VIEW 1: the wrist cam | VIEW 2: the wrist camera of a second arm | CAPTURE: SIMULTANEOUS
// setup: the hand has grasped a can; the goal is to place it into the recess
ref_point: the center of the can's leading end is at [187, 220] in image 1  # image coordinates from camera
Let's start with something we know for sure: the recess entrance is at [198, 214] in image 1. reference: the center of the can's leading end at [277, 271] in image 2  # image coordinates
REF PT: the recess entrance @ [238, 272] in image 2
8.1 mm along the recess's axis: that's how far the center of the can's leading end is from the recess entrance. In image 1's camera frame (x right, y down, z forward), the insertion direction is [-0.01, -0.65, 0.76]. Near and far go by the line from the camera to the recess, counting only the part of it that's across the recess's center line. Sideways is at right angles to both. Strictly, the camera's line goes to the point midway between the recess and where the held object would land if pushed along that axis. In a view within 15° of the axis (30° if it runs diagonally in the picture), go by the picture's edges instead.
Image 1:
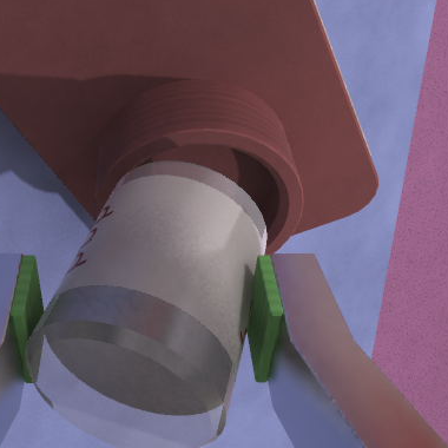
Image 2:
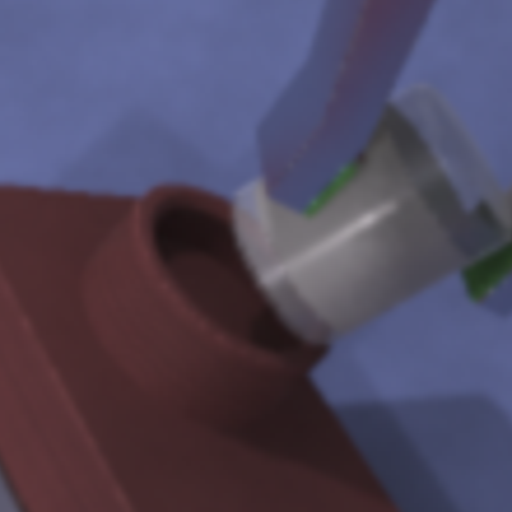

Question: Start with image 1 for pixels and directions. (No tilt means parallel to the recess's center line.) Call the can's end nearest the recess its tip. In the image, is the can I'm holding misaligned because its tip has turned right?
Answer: Yes
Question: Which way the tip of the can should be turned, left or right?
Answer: It should be turned to the left.
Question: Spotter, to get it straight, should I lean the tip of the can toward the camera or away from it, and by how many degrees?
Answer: Toward the camera, 4°
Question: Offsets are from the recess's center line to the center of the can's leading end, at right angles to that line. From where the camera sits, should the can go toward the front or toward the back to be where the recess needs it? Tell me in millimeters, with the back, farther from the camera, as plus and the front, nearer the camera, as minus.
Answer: +6 mm
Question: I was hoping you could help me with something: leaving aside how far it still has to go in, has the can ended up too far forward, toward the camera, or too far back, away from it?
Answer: forward
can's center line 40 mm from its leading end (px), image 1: [132, 363]
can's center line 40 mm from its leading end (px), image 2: [439, 176]
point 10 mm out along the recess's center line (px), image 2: [266, 241]
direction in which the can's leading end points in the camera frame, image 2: [-0.82, 0.51, 0.25]
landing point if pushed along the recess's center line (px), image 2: [254, 296]
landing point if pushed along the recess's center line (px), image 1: [185, 197]
